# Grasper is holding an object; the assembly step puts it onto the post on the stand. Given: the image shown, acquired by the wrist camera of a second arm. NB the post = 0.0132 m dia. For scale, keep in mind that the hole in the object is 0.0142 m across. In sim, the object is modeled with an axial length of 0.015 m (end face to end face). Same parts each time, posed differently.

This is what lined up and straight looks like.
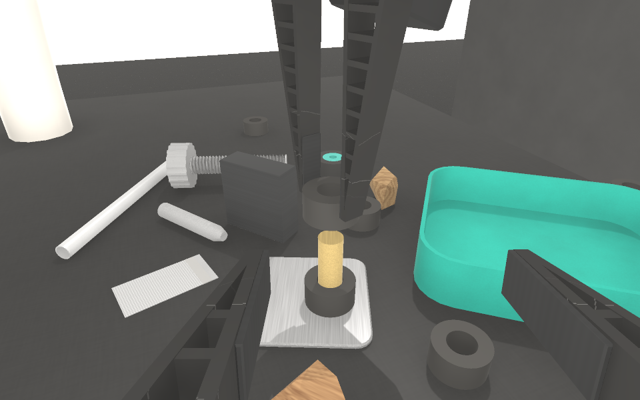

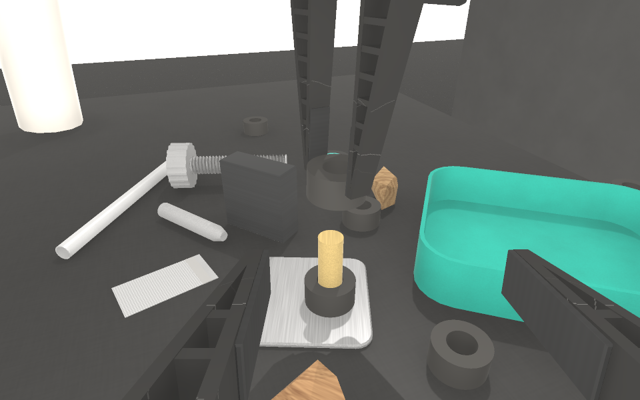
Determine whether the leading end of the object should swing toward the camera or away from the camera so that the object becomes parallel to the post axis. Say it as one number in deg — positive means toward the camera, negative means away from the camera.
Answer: +2
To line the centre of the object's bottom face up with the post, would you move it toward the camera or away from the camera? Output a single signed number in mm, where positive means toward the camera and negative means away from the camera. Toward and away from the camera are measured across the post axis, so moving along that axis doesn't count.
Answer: -4.7
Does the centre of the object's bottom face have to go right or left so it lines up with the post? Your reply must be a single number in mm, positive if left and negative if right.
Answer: +2.3
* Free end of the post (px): (330, 237)
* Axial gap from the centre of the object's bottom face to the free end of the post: 27.0 mm

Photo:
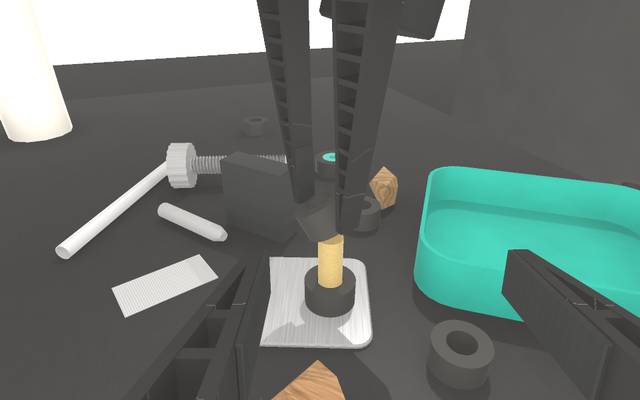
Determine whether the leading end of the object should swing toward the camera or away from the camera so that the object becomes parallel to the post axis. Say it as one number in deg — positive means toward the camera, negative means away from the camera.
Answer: -9
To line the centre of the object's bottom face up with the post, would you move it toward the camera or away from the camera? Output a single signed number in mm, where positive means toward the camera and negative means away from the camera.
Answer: -2.2
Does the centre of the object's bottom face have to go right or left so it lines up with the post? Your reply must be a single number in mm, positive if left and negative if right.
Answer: +1.7
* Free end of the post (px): (330, 237)
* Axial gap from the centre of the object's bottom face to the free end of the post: 9.0 mm
